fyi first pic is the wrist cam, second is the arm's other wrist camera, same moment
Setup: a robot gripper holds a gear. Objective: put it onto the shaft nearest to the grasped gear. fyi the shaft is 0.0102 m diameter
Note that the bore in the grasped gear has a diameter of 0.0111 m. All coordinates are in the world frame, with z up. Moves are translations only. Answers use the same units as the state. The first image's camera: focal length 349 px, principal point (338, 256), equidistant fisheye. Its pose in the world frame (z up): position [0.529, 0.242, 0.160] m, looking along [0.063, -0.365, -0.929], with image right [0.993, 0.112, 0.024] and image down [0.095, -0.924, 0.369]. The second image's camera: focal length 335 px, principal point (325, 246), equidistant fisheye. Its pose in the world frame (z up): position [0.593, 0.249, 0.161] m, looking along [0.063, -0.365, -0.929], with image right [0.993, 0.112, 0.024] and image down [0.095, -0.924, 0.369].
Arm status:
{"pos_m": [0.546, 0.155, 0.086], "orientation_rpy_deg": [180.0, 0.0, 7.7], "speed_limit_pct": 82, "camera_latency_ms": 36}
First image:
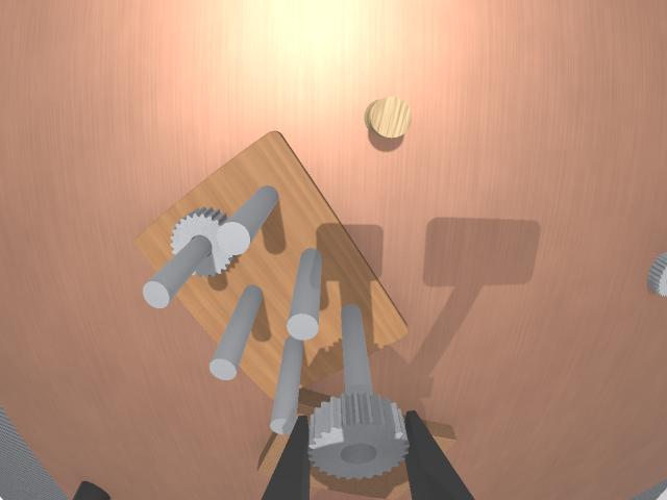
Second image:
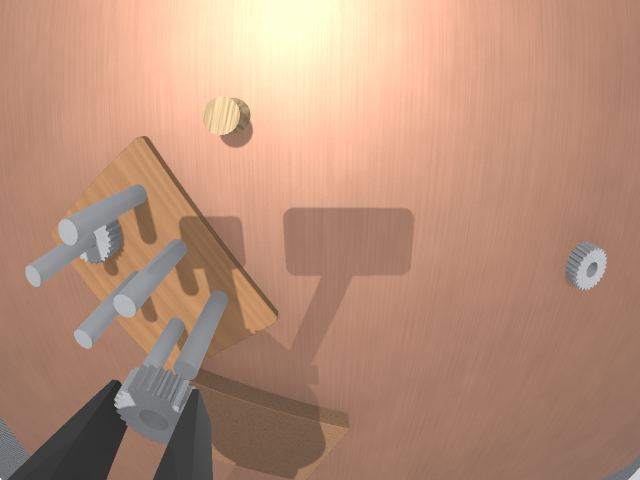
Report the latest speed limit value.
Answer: 82%
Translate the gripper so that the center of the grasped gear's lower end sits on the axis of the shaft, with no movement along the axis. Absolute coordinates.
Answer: [0.548, 0.153, 0.086]
